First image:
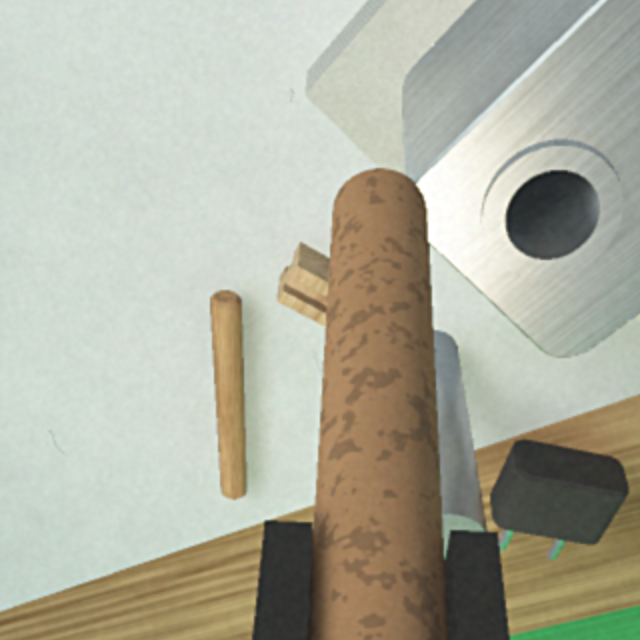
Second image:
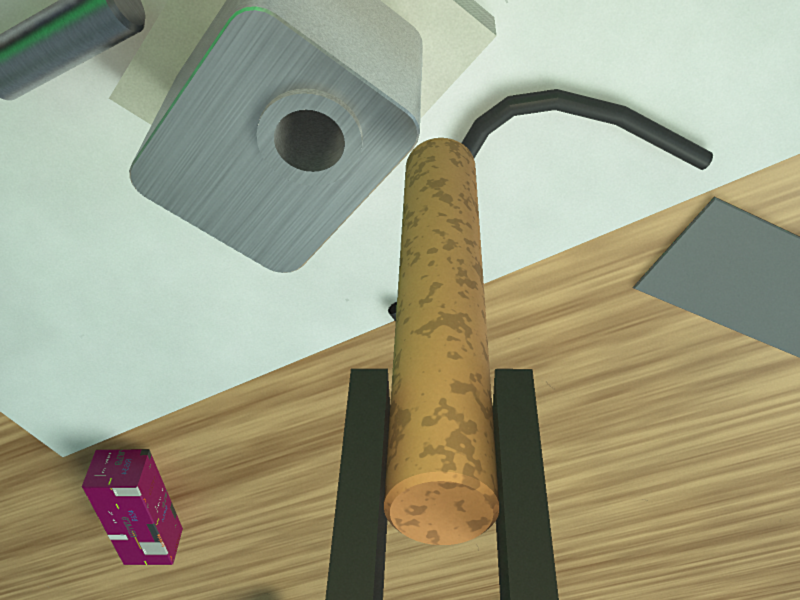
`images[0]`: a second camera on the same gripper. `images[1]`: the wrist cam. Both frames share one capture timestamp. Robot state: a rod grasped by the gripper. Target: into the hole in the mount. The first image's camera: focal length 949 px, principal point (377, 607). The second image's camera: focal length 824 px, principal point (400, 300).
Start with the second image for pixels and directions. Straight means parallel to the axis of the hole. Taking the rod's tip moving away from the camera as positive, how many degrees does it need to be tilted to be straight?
-3°
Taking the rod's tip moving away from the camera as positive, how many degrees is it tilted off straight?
3°
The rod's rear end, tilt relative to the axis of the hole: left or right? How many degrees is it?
0°
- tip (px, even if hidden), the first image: (380, 211)
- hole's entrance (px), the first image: (552, 216)
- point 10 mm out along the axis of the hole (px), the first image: (558, 244)
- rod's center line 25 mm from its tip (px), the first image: (379, 296)
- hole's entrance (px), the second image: (309, 141)
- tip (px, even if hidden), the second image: (440, 167)
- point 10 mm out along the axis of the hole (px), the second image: (304, 163)
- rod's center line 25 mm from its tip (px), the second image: (440, 223)
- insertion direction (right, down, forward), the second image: [0.04, -0.67, 0.74]
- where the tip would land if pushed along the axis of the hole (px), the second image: (440, 149)
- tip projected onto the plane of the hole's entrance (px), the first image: (380, 189)
